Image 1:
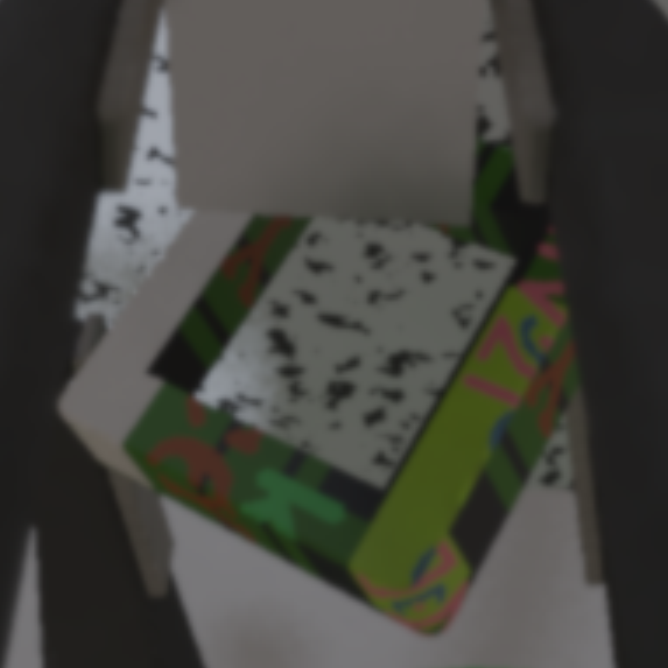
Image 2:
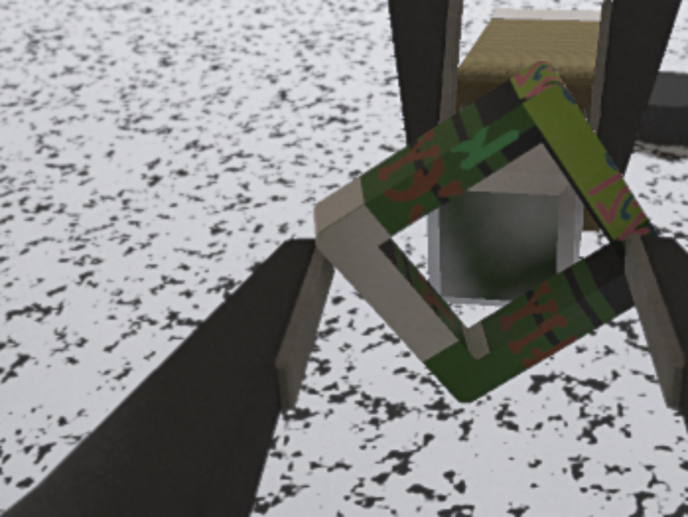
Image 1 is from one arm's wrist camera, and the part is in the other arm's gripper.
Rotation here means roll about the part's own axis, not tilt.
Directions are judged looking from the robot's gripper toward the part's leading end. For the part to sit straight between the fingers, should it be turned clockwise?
Yes
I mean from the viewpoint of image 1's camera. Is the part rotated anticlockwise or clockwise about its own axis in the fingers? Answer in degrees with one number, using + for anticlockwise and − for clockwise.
-31.1
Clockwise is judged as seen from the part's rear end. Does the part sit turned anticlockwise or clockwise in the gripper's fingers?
Anticlockwise
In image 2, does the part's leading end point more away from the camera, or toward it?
Away
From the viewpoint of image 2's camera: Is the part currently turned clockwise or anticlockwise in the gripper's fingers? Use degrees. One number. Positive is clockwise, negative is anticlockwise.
-31.1
